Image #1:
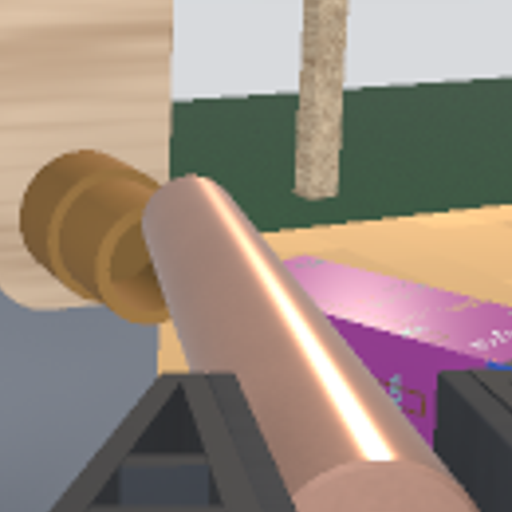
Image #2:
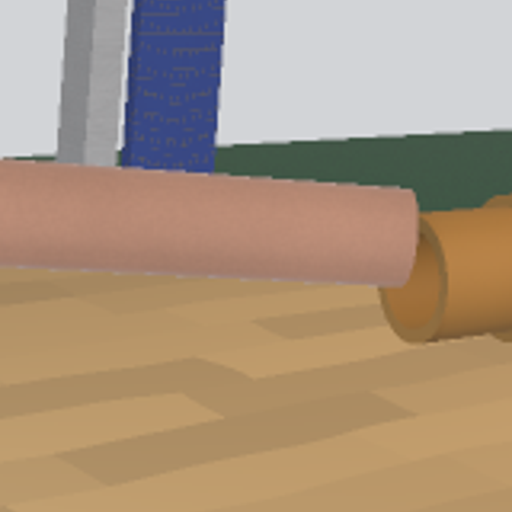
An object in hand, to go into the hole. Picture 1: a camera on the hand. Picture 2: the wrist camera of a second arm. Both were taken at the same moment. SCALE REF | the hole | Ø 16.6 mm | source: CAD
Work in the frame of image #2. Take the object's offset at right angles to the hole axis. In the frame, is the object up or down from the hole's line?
It's up from the line in the frame.
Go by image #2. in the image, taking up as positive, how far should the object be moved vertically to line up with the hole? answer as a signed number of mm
-6.7 mm
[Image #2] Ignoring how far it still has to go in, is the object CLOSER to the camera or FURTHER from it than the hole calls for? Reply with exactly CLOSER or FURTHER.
CLOSER
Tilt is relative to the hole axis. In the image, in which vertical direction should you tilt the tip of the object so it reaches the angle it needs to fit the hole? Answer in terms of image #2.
Up
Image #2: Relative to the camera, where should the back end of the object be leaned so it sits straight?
Toward the camera
